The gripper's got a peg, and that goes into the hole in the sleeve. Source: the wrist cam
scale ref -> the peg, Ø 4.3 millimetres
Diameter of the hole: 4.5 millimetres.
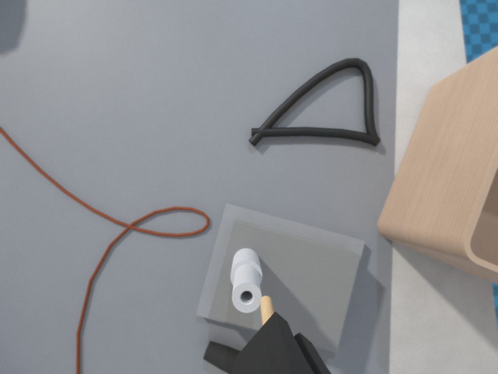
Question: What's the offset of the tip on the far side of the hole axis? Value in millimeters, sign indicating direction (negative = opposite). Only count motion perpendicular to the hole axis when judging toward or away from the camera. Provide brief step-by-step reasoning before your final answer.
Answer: Tip at (265, 301), hole at (246, 297)
Gap along the axis ≈ 1.2 mm
Pushed straight in, it lands at (265, 300)
Its miss has a component of 5.0 px further from the camera
Scale that way ≈ 2.71 px/mm
Offset = 5.0 / 2.71 = 1.8 mm
So: 1.8
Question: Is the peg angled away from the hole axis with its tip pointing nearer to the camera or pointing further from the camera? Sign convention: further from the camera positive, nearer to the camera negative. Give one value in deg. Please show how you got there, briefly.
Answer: Tip at (265, 301)
10 mm back along its center line: (267, 314)
If it were straight, that would be at (268, 313)
The difference has a component of 1.1 px further from the camera
At about 3.06 px/mm, that's 1.1 / 3.06 = 0.4 mm
Its tail end leans asin(0.4 / 10) = 2° that way, so its tip points nearer to the camera
So: -2
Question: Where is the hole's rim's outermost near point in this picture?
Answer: (246, 291)
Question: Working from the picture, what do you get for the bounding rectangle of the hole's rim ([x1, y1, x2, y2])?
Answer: [240, 291, 252, 303]
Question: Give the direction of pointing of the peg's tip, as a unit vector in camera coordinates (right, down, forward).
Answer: [0.00, 0.00, 1.00]
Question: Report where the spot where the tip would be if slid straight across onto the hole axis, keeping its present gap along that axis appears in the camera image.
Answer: (246, 298)
